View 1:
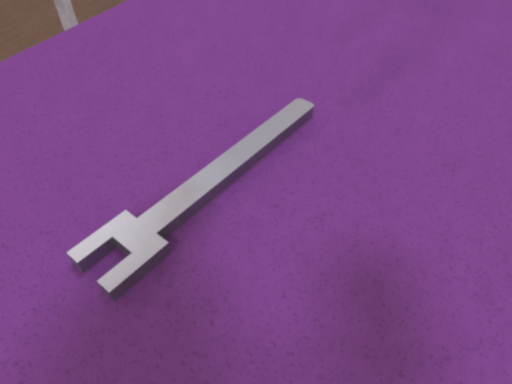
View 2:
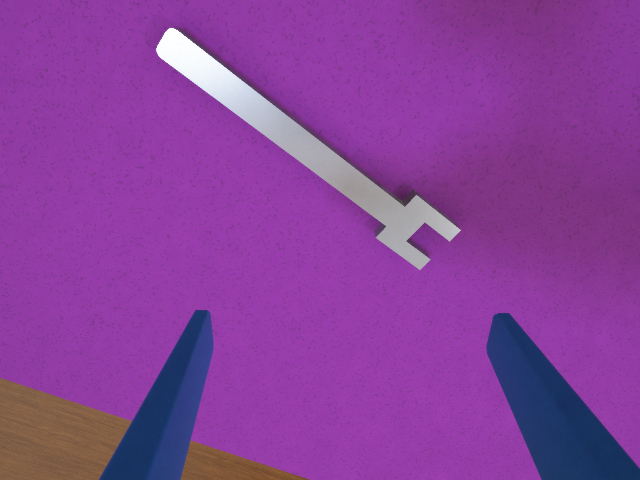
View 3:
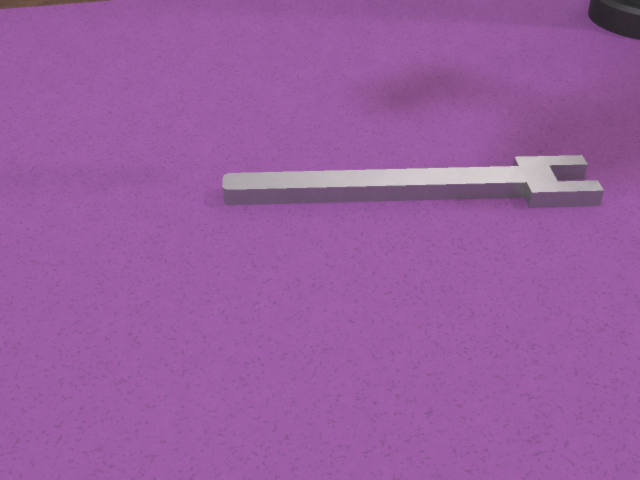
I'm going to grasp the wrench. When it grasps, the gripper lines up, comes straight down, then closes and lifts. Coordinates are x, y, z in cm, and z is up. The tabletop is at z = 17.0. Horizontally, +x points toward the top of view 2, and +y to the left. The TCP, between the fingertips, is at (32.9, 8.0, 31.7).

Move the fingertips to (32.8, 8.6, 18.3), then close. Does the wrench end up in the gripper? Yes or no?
No

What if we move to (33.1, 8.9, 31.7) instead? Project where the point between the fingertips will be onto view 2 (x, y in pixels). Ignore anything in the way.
(319, 322)

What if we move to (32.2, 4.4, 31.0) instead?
(474, 334)
